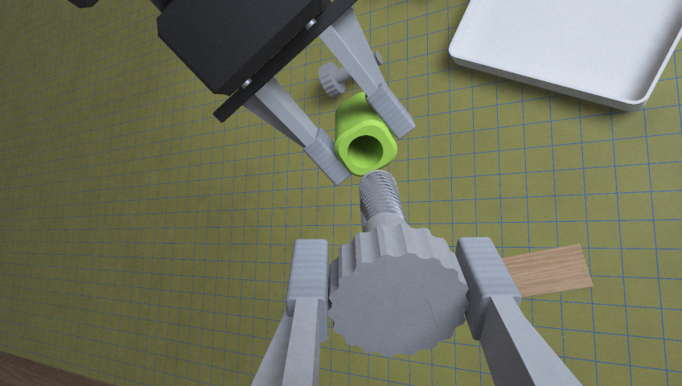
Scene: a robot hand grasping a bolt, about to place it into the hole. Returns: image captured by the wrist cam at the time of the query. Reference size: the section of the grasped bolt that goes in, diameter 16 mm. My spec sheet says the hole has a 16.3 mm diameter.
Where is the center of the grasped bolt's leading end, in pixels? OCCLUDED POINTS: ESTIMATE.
(377, 185)
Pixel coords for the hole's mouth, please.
(365, 152)
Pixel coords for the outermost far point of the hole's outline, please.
(367, 167)
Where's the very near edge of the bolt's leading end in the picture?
(375, 170)
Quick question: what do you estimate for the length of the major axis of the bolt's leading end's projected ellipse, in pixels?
35 px
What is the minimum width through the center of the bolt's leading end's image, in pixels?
30 px
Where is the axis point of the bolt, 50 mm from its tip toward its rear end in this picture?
(390, 265)
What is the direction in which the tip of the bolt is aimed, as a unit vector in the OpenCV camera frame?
[-0.01, -0.50, 0.86]
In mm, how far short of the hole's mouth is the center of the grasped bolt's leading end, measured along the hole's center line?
21 mm
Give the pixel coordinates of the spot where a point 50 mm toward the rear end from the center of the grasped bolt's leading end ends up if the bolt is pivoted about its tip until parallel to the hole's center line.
(390, 265)
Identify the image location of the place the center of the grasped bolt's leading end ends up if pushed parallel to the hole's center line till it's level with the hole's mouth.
(373, 163)
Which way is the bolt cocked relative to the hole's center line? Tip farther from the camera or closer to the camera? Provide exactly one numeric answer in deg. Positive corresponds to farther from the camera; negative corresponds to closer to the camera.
0
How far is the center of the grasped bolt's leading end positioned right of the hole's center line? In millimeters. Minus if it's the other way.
3
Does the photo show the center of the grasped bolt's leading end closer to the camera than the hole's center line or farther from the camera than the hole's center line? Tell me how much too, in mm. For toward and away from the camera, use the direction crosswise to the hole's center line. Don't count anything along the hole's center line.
Farther, 6 mm
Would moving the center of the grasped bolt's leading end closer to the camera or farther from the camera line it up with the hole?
Closer
